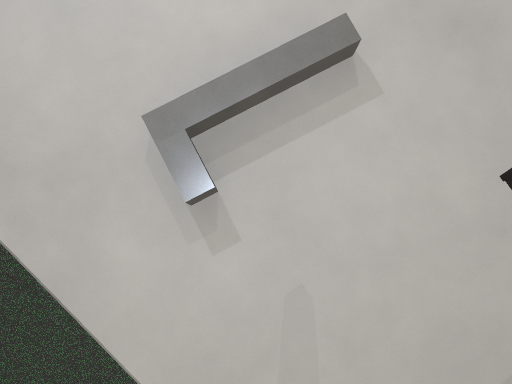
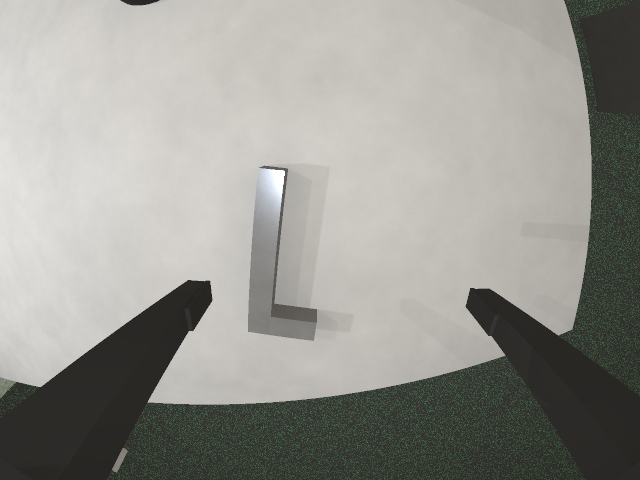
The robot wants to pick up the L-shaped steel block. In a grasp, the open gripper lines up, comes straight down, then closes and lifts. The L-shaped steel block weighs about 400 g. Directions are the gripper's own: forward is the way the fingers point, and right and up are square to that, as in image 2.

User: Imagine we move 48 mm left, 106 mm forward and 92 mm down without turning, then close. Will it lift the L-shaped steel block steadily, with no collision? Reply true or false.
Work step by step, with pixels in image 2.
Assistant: Open fingertips: [210, 326] and [327, 334]
Their height above the table: 7 mm
Way in: clear.
The fingers overlap it by 12 mm from their tips.
They meet a corner or a slope.
That's too steep for friction to hold.
Answer: false

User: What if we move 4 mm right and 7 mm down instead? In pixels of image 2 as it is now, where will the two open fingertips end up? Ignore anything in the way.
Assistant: [222, 307] and [471, 311]

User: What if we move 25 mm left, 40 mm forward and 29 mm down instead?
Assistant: [198, 301] and [379, 310]
